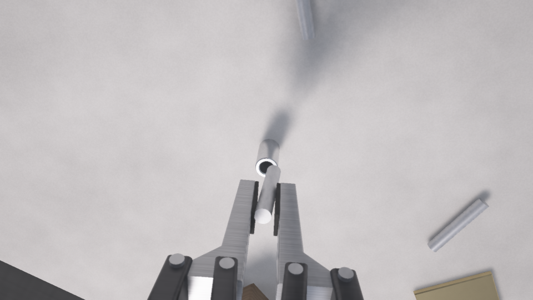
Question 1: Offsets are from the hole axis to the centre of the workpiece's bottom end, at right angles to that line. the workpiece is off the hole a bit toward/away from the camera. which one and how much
toward, 3.9 mm
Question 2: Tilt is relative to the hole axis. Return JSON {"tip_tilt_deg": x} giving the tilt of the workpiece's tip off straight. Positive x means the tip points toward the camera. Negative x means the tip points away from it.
{"tip_tilt_deg": -4}
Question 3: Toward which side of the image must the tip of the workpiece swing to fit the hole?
Left
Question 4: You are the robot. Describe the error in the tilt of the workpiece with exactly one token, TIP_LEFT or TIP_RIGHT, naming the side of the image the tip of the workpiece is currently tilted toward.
TIP_RIGHT
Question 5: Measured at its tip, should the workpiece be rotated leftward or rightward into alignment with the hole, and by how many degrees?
Leftward, 4°
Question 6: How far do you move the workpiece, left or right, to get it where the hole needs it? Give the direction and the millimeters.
3.6 mm left
